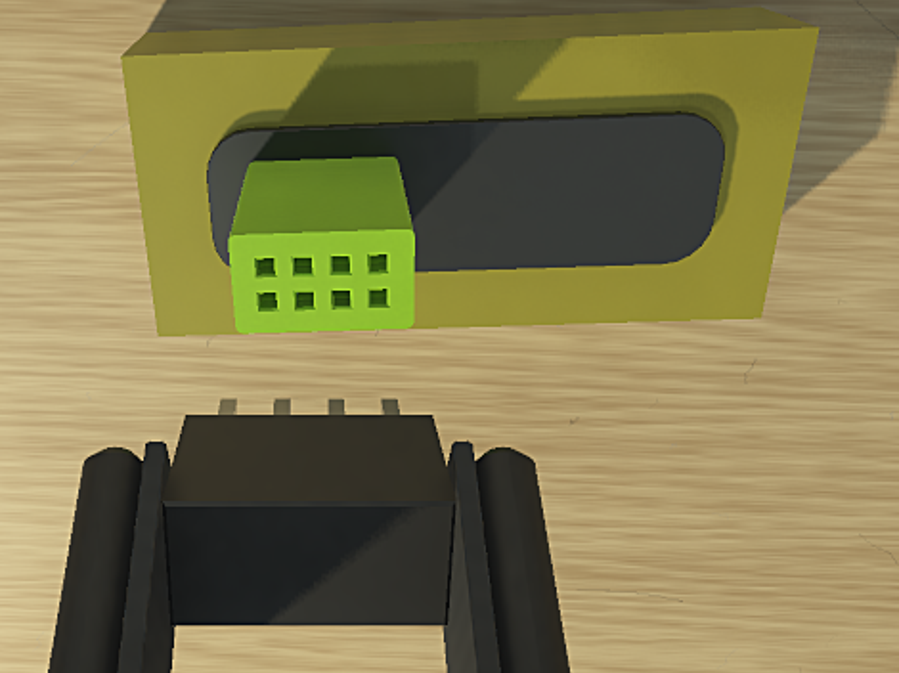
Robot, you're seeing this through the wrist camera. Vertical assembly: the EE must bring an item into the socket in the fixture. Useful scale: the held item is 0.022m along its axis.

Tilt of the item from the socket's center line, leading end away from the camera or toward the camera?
away
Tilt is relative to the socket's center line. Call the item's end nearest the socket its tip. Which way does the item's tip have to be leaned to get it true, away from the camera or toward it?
Toward
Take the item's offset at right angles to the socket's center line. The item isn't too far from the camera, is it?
No, it isn't.
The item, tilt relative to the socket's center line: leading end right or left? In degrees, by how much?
left, 1°
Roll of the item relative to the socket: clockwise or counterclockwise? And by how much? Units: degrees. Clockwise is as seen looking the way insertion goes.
clockwise, 2°
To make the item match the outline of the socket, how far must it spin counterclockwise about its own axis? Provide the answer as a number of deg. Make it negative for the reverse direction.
2
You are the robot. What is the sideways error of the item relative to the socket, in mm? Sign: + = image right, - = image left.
-1 mm
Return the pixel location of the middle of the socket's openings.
(322, 282)
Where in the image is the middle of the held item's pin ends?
(309, 429)
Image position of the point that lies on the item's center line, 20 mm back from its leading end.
(309, 549)
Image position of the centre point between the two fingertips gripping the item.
(309, 482)
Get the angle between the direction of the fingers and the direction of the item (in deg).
30°
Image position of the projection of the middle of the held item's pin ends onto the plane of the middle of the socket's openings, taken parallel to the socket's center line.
(314, 266)
